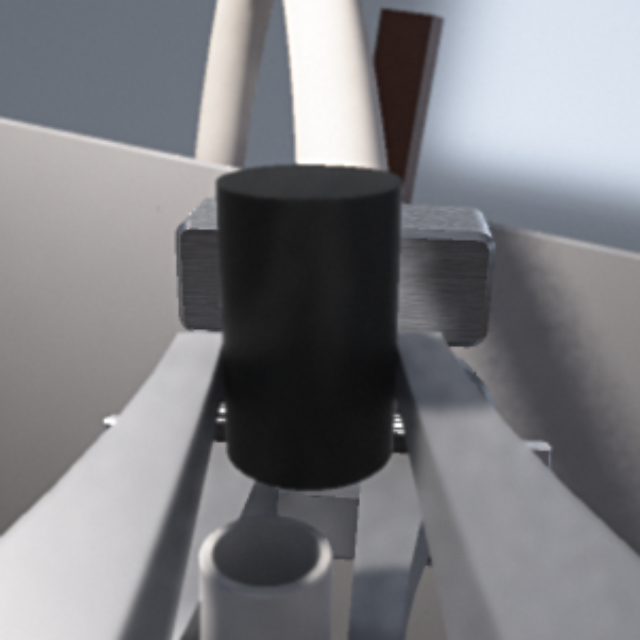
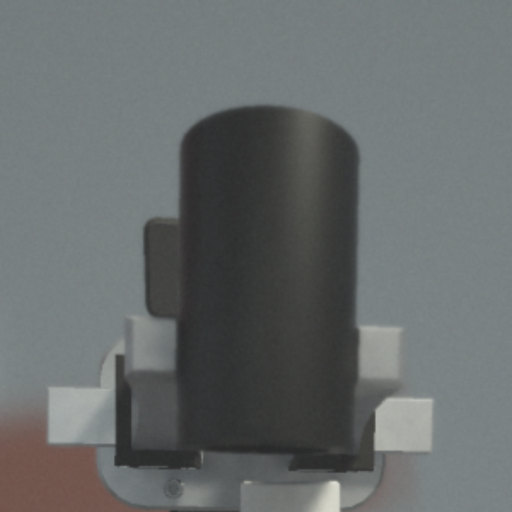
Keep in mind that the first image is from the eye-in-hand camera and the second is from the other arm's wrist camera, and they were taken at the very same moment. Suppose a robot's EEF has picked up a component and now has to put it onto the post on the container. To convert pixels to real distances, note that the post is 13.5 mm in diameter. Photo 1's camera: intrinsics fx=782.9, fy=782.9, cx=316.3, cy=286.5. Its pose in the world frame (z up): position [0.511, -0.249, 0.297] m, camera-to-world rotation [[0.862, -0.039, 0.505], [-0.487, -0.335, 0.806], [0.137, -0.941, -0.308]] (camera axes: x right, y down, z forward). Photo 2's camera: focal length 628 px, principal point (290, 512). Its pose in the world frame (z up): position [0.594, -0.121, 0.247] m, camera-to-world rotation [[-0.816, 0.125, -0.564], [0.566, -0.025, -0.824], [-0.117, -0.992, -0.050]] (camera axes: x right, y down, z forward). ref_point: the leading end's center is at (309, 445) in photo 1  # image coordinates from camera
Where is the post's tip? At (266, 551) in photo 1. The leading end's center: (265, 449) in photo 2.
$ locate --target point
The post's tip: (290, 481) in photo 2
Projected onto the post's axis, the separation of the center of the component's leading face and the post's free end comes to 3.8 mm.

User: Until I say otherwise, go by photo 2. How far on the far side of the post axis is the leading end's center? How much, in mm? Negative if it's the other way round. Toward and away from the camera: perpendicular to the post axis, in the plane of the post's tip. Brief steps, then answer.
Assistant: Photo 2: leading end at (265, 449), post at (290, 481)
Photo 1: leading end at (309, 445), post at (266, 551)
Let g be the gap along the axis, d the offset away from photo 2's camera, and s the offset to the right in photo 2
s ≈ -3.1 mm
In photo 2 it looks 3.6 mm out along the axis: 1.0 g + 0.02 d = 3.6
In photo 1 it looks 11.8 mm out along the axis: 0.81 g - 0.57 d + 0.08 s = 11.8
Solving: g = 3.9 mm, d = -15.6 mm
Final answer: -15.6

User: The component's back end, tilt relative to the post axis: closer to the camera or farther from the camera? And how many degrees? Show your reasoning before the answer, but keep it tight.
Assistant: If it were straight, the component would be seen about 92° from end-on
It's seen about 94° from end-on
Its back end leans 94 - 92 = 2° farther from the camera, so its leading end points closer to the camera
Final answer: 2° farther

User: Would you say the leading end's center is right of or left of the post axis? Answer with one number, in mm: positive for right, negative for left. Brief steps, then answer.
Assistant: Leading end at (265, 449), post at (290, 481)
Gap along the axis ≈ 3.8 mm
Pushed straight on, it lands at (265, 483)
Its miss has a component of 24.6 px left
Scale that way ≈ 8.05 px/mm
Offset = 24.6 / 8.05 = 3.1 mm
Final answer: -3.1
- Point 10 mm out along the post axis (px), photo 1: (266, 463)
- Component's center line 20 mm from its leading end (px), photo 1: (309, 285)
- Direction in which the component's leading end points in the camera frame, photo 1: [0.00, 0.95, 0.32]
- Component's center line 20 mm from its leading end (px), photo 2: (268, 268)
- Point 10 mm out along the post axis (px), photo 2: (290, 408)
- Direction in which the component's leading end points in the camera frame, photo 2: [-0.02, 1.00, 0.03]
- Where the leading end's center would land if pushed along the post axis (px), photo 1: (309, 474)

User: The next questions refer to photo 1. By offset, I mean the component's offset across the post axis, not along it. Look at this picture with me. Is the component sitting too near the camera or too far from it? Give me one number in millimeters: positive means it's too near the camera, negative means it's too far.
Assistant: -15.1 mm

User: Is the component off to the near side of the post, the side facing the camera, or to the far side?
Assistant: far
